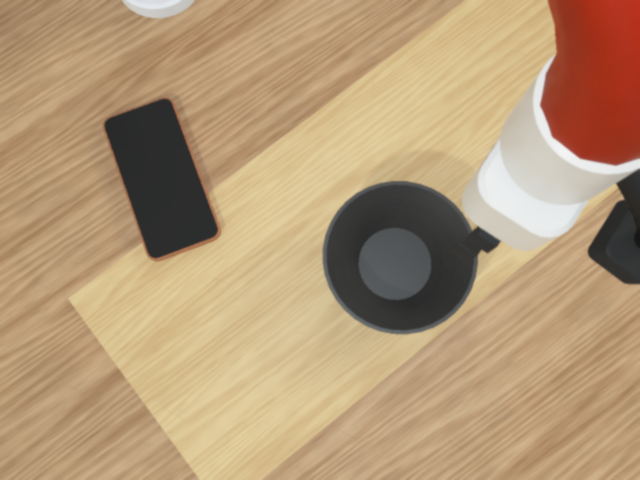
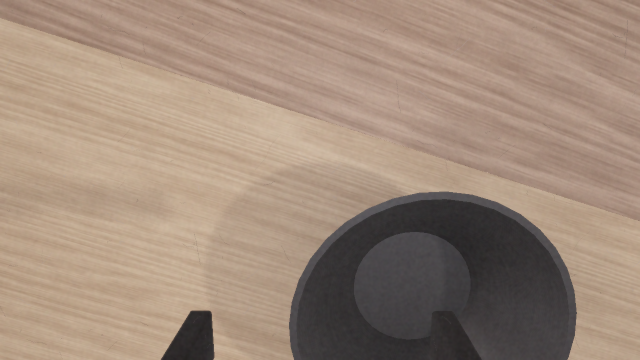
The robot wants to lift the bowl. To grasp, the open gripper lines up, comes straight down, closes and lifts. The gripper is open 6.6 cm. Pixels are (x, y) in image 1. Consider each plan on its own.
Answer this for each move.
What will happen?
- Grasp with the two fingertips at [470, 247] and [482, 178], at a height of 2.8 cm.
A finger hits the bowl on the way in.
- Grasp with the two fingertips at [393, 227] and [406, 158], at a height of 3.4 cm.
It swings in the fingers, since they grip too far from its center of mass.
